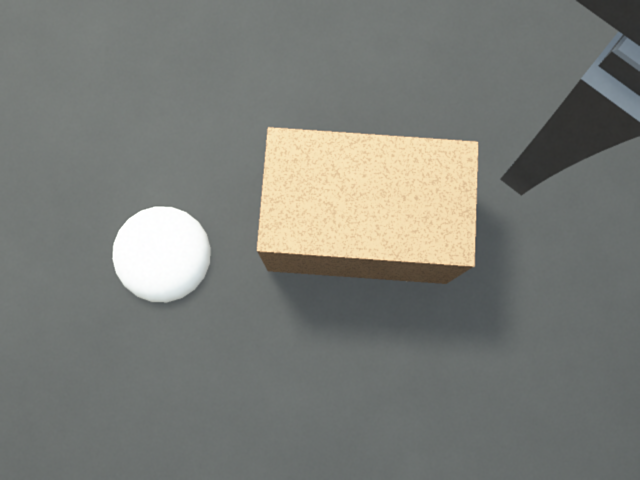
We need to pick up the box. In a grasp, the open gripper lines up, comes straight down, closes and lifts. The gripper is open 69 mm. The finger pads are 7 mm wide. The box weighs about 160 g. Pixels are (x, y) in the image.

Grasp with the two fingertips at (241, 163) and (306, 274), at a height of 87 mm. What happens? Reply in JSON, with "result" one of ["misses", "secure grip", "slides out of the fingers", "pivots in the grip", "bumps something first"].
{"result": "misses"}
